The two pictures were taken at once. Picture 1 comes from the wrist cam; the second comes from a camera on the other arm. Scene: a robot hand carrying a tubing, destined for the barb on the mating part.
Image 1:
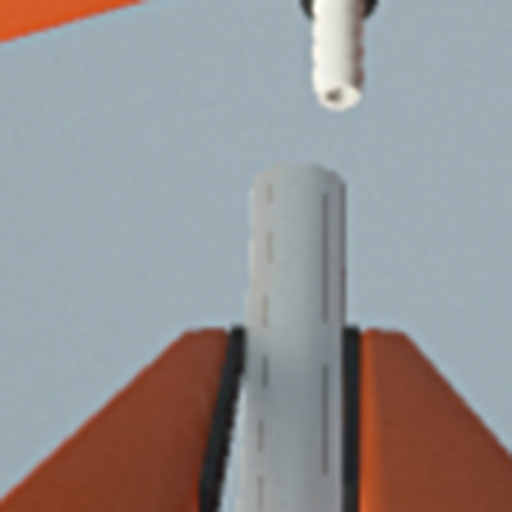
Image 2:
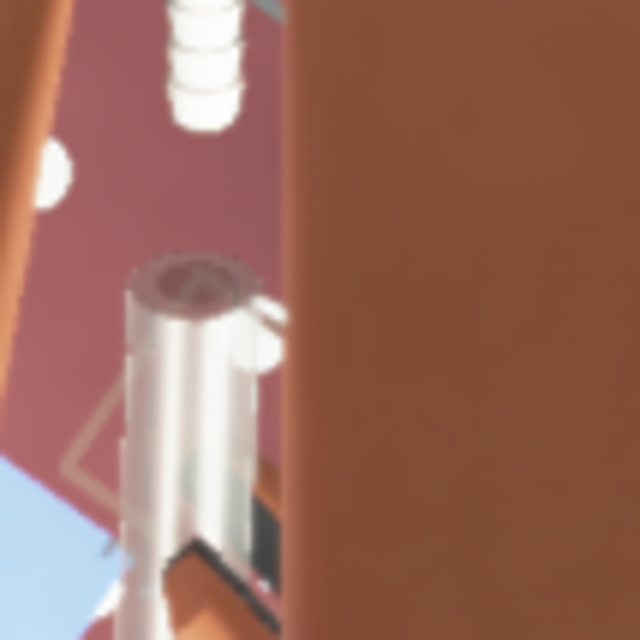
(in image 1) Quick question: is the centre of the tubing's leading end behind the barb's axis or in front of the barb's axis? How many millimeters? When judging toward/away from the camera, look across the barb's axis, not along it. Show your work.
Image 1: leading end at [299, 185], barb at [338, 96]
Image 2: leading end at [195, 282], barb at [204, 114]
Let g be the gap along the axis, d the offset away from image 1's camera, and s the offset to the right in image 1
s ≈ -4.5 mm
In image 1 it looks 10.1 mm out along the axis: 0.81 g + 0.59 d + 0.01 s = 10.1
In image 2 it looks -0.7 mm across the axis (right is positive): -1.0 d + 0.03 s = -0.7
Solving: g = 12.1 mm, d = 0.6 mm
=> behind, 0.6 mm

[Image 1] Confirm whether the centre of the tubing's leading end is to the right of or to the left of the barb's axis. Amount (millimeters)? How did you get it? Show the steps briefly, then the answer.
Leading end at [299, 185], barb at [338, 96]
Gap along the axis ≈ 12.1 mm
Pushed straight on, it lands at [300, 98]
Its miss has a component of 38.3 px to the left
Scale that way ≈ 8.53 px/mm
Offset = 38.3 / 8.53 = 4.5 mm
=> left, 4.5 mm

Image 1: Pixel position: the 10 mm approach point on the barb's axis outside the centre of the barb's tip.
[339, 167]

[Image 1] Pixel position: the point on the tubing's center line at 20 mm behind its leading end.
[295, 347]

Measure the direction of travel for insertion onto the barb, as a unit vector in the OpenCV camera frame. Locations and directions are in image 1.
[0.00, -0.81, 0.58]

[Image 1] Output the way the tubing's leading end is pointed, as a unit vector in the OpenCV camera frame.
[0.01, -0.83, 0.56]

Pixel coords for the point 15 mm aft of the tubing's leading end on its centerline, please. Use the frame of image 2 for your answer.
[188, 456]

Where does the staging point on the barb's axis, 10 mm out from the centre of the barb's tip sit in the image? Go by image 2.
[204, 229]

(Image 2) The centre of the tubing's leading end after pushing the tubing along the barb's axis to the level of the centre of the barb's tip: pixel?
[195, 140]

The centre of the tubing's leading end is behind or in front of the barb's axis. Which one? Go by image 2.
in front

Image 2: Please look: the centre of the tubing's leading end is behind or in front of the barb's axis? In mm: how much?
in front, 4.5 mm
